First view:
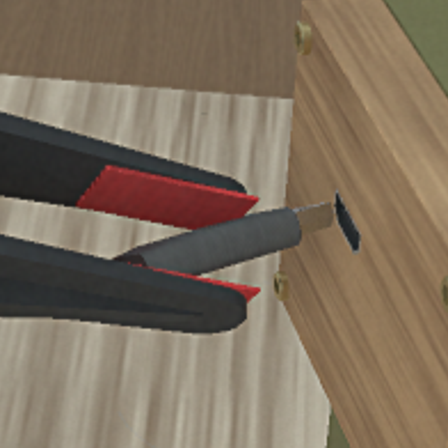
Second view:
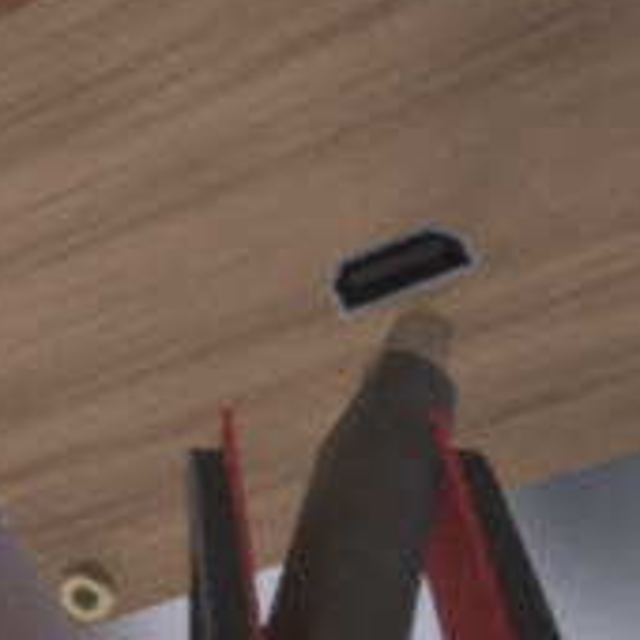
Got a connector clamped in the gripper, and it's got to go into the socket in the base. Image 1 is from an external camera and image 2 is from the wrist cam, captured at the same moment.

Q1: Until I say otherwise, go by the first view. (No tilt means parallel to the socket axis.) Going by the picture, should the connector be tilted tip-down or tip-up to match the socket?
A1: tip-down
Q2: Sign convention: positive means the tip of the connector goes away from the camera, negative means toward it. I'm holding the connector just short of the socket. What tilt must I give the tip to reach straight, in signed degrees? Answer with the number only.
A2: -14
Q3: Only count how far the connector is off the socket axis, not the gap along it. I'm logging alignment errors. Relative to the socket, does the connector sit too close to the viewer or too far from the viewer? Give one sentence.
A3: It sits too close to the viewer.
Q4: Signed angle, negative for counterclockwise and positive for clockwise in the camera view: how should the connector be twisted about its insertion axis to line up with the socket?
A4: 36°
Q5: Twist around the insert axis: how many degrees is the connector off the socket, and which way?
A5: 36°, counterclockwise
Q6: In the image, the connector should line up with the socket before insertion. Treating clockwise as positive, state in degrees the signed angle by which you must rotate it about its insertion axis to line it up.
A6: +36°
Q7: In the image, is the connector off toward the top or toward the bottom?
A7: Top
